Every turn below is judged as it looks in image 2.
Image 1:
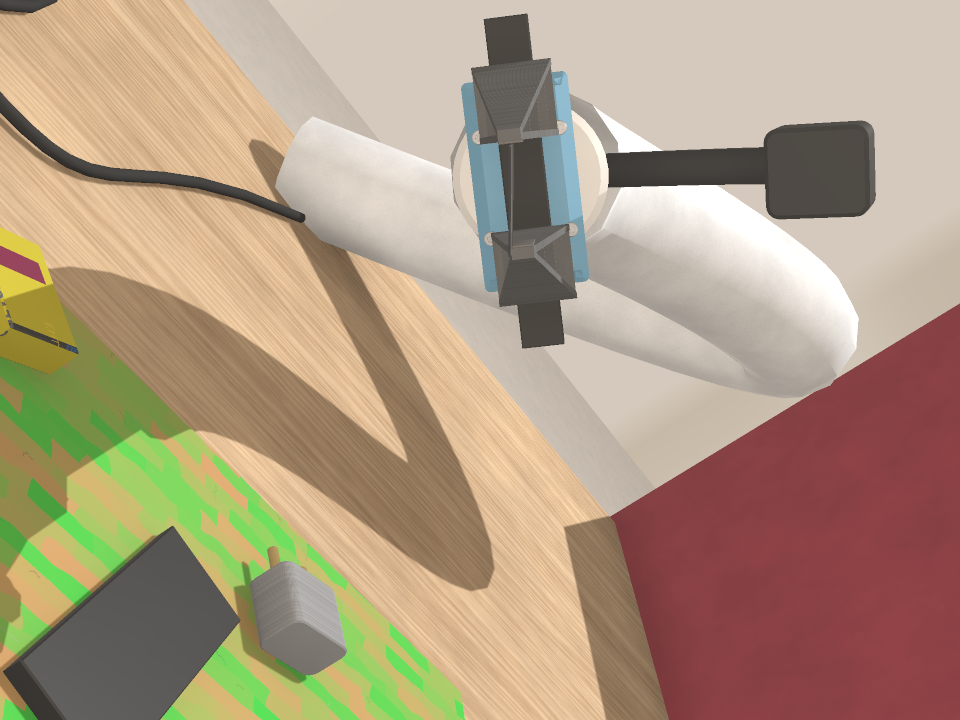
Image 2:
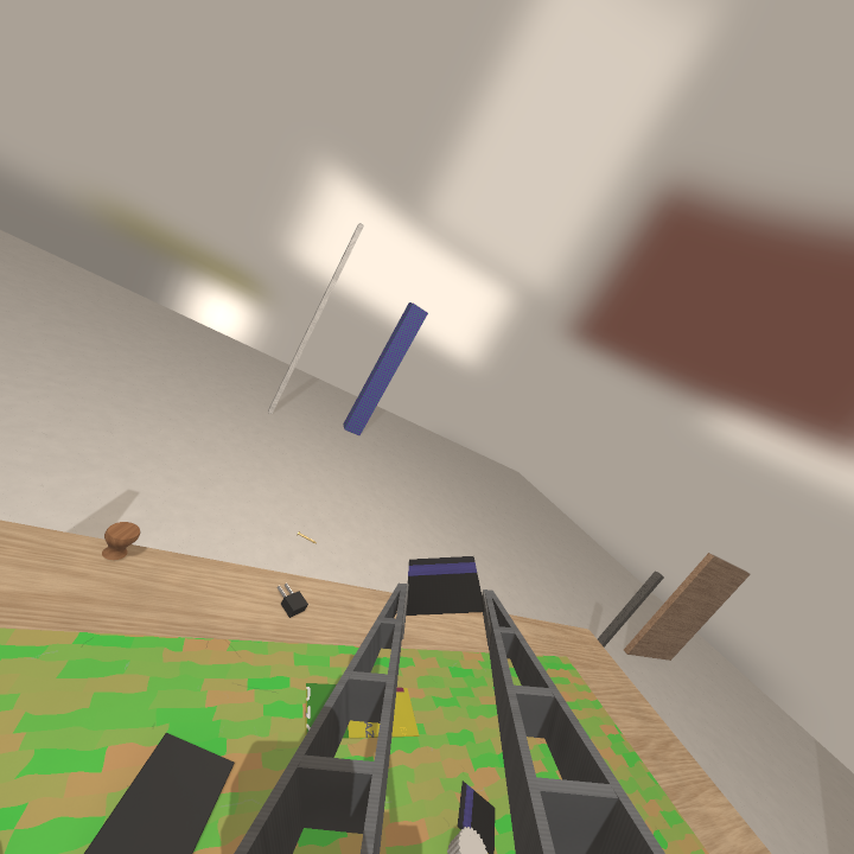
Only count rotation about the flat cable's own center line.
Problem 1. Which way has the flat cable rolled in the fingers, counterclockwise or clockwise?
Counterclockwise
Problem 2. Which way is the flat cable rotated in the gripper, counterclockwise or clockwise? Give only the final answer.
Counterclockwise
